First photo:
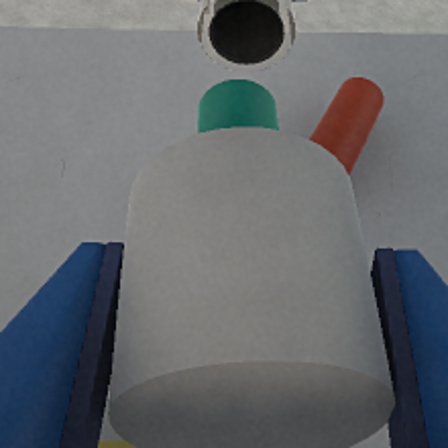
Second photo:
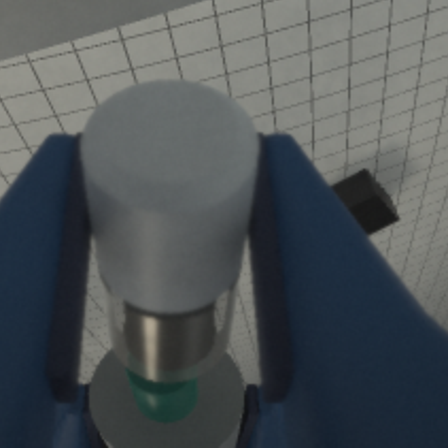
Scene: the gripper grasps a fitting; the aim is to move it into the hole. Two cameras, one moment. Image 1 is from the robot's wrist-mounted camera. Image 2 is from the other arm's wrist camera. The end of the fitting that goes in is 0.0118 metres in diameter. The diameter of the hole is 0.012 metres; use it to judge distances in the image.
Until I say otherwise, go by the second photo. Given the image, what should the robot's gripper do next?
Tilt the fitting's tail end 2° left and 4° toward the camera, pivoting on its tip. Move the fitting 1.4 mm right and 2.3 mm toward the camera. Then slide it straight in.
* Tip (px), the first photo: x=237, y=107
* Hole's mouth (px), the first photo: x=246, y=32
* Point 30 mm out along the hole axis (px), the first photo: x=247, y=144
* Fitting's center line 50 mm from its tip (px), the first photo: x=252, y=420
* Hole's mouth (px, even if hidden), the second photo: x=169, y=330
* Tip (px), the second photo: x=160, y=363
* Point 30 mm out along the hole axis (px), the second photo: x=169, y=397
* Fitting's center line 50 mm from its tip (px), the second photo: x=172, y=427
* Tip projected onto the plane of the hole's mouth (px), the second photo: x=159, y=316
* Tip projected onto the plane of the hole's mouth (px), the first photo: x=238, y=43
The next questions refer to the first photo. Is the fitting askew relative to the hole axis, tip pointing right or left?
Left
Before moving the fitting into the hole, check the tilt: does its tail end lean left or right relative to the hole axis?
Right
